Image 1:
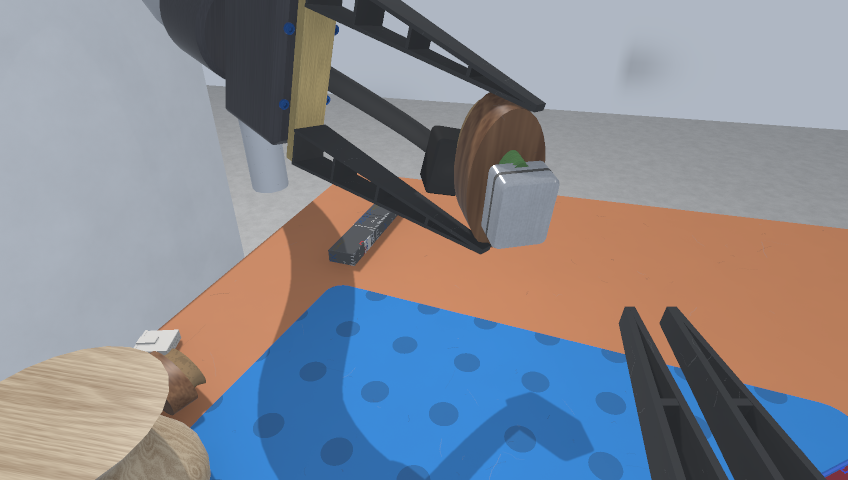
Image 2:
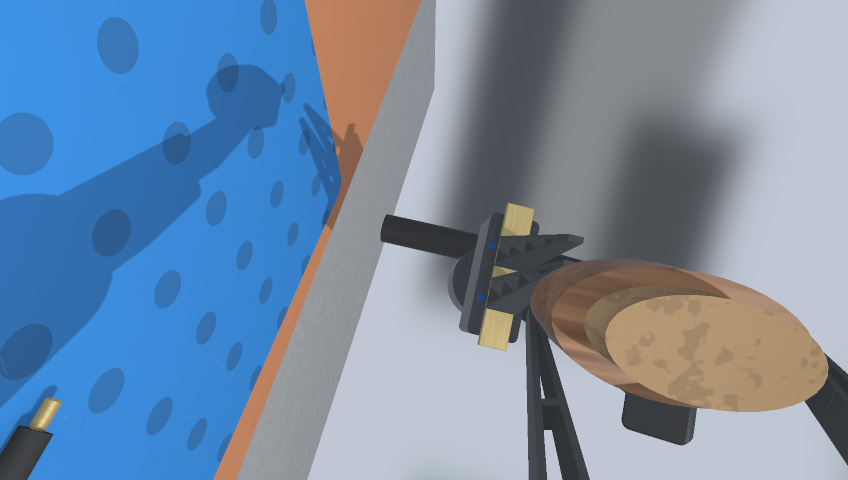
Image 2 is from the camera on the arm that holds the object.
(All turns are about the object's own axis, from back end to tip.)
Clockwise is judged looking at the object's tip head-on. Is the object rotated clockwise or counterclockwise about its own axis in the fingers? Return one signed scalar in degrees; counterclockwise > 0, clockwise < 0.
12

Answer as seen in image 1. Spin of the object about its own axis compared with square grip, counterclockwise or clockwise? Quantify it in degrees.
Counterclockwise, 12°

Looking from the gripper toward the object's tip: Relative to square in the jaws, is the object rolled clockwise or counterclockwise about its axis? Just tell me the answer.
Clockwise

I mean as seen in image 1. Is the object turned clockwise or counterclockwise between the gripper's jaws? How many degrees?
Counterclockwise, 12°
